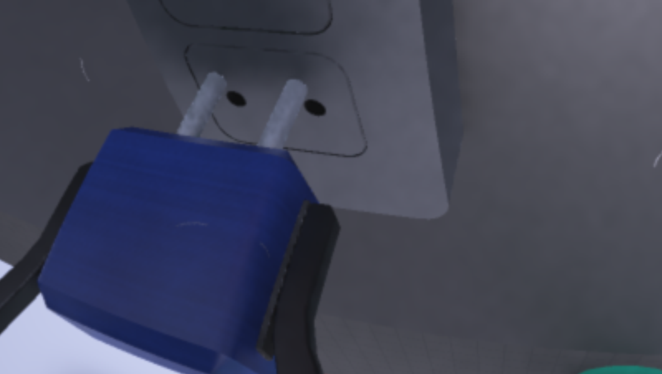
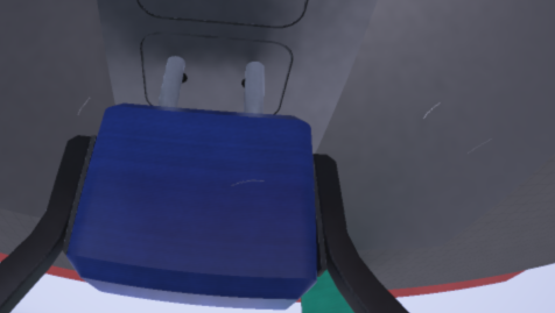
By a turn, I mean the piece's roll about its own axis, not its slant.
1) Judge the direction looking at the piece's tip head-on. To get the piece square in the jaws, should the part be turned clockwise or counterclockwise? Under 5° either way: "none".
none
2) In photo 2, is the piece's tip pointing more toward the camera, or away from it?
away
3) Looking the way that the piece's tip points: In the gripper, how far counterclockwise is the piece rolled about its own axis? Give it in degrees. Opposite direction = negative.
4
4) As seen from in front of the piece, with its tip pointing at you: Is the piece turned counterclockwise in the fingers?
no
